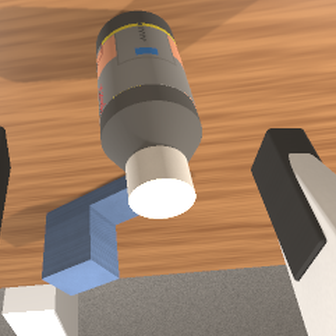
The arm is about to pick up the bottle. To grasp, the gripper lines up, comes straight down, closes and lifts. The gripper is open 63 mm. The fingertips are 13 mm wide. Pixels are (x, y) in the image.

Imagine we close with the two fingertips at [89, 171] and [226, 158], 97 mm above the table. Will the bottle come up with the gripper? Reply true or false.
true
